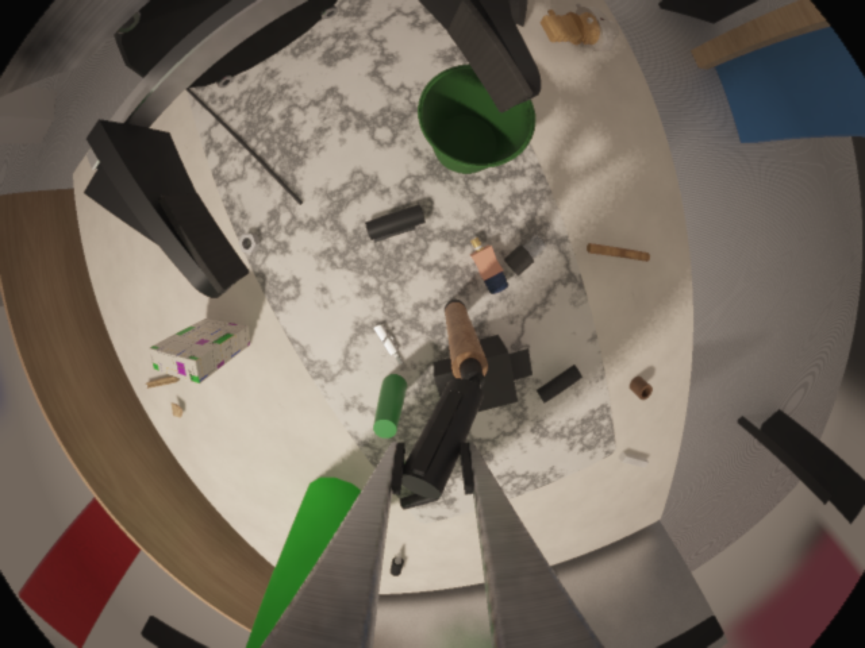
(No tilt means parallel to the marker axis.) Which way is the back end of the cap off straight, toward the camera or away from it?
Away from the camera, by 14°.

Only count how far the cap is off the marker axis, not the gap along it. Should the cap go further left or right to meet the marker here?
right

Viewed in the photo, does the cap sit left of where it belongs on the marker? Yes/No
Yes

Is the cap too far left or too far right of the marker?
left

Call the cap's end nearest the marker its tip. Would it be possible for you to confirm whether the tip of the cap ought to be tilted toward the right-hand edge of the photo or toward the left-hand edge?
It ought to be tilted toward the left-hand edge.

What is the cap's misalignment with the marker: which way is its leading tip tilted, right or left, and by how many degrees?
Right, 27 degrees

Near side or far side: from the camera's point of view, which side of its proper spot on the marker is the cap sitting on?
Near side
